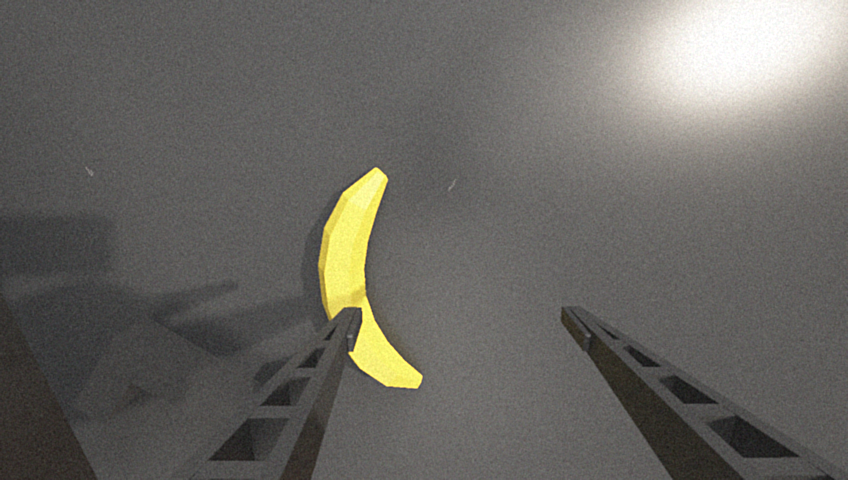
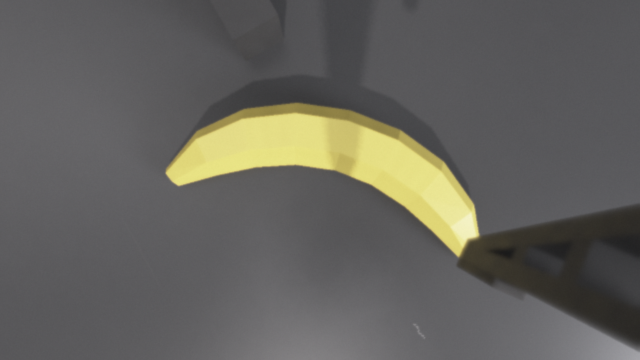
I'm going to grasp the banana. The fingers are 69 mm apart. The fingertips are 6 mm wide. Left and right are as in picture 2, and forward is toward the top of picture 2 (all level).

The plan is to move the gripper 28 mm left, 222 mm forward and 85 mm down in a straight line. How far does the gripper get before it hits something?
About 211 mm
